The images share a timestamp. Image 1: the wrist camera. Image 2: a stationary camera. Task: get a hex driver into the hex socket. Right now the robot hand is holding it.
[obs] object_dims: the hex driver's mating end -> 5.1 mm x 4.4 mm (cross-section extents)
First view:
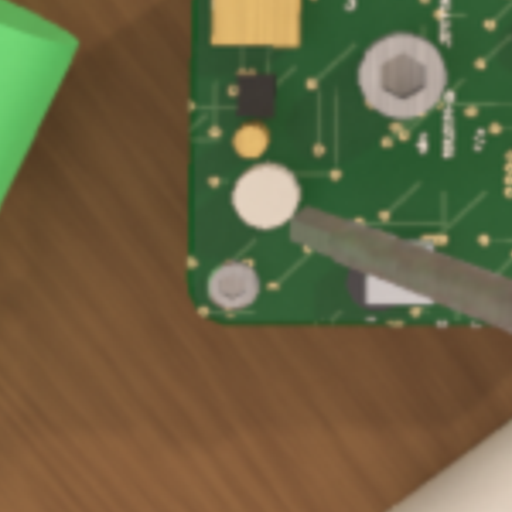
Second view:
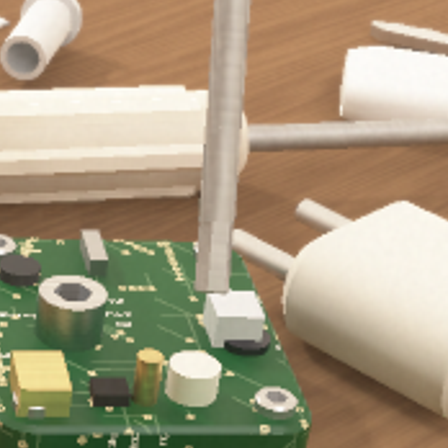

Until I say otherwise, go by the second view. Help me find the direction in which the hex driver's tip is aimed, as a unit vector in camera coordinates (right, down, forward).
[-0.07, 1.00, 0.04]
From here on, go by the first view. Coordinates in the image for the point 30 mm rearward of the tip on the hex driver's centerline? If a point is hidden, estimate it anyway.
(438, 277)
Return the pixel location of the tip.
(306, 226)
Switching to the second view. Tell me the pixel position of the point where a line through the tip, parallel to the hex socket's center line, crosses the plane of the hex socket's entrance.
(205, 332)
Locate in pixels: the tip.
(211, 293)
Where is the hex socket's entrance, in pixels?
(73, 292)
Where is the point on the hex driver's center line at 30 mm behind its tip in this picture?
(226, 79)
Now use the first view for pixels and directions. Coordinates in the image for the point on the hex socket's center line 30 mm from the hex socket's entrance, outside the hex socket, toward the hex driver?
(408, 100)
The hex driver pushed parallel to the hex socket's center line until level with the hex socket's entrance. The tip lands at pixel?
(307, 218)
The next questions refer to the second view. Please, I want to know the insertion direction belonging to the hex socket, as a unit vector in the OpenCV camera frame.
[-0.10, 0.85, 0.51]
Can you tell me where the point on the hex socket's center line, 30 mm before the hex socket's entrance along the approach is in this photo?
(95, 104)
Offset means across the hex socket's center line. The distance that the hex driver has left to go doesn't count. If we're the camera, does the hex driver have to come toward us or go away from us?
away from us
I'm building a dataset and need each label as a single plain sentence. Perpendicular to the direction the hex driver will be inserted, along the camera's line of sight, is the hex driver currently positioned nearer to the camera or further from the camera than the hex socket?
It is positioned nearer to the camera.
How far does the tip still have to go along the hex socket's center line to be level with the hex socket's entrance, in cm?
0.6 cm
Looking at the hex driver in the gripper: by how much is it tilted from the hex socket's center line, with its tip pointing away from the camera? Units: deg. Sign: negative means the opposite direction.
-28
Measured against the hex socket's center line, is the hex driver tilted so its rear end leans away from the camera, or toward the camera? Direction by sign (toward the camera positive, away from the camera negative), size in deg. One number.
-28
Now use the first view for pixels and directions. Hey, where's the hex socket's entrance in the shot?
(402, 76)
